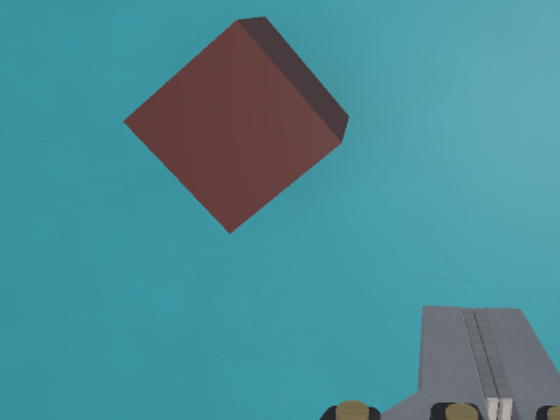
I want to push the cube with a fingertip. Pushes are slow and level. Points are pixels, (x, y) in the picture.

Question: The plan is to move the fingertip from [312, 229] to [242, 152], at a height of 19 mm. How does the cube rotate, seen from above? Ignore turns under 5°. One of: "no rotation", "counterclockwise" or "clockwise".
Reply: clockwise
